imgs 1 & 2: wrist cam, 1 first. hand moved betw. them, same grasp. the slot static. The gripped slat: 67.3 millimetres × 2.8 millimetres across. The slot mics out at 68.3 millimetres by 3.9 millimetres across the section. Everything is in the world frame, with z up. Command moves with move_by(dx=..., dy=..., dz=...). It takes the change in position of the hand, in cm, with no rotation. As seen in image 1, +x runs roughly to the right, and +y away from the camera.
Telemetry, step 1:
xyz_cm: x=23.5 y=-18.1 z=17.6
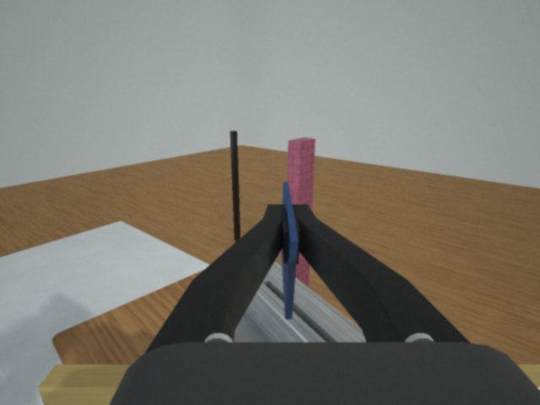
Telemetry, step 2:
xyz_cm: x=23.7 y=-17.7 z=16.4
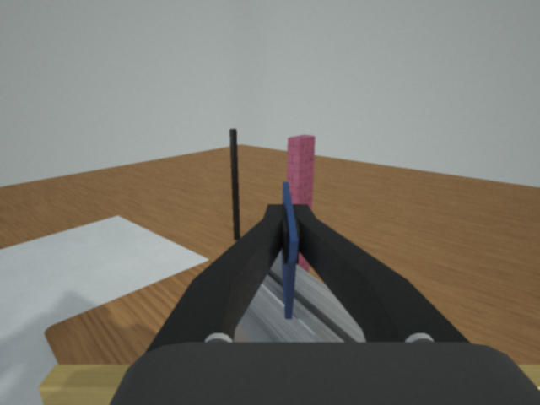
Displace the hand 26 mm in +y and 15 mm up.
move_by(dx=0.0, dy=2.6, dz=1.5)
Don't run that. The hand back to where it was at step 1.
move_by(dx=-0.2, dy=-0.4, dz=1.2)
